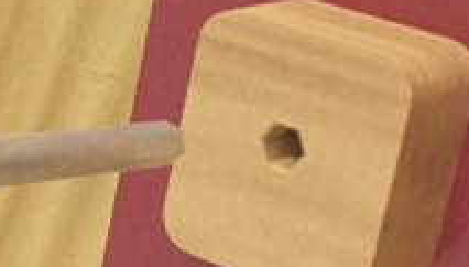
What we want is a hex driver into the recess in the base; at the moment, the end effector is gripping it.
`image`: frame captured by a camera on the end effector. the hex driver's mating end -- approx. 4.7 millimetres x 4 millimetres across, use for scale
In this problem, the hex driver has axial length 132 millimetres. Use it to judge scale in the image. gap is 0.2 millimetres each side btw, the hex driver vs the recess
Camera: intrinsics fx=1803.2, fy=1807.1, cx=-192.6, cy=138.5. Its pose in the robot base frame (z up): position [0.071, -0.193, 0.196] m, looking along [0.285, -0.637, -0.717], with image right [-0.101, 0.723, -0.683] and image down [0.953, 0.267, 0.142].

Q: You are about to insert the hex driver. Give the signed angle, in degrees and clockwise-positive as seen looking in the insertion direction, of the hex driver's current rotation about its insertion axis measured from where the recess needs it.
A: +8°
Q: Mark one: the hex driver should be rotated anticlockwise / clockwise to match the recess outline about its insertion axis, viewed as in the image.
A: anticlockwise
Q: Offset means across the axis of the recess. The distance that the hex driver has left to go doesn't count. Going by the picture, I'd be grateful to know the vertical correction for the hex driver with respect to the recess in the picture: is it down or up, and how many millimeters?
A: Down, 3.7 mm
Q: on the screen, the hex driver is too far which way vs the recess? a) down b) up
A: b
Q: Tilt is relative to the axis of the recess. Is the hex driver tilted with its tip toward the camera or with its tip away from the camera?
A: It's tilted 3° with its tip away from the camera.
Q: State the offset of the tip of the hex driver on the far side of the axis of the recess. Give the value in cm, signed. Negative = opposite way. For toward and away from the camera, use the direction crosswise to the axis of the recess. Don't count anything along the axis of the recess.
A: 0.58
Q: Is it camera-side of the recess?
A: No.
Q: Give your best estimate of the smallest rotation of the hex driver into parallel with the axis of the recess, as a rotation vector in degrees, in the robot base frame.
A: [0, 5, 0]
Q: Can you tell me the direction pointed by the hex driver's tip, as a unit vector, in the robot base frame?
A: [0.09, 0.00, -1.00]
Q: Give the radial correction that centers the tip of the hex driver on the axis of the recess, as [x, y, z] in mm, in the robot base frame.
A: [0.3, 6.9, 0.0]
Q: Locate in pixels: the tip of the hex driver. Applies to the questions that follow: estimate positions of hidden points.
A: [168, 142]
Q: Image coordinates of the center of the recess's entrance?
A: [281, 147]
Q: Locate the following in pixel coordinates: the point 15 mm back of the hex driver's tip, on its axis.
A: [88, 151]
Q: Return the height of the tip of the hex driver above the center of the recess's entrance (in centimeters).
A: 1.15
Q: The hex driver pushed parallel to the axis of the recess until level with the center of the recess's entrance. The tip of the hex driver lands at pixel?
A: [225, 127]
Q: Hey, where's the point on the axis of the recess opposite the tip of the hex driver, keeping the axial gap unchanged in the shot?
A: [225, 164]
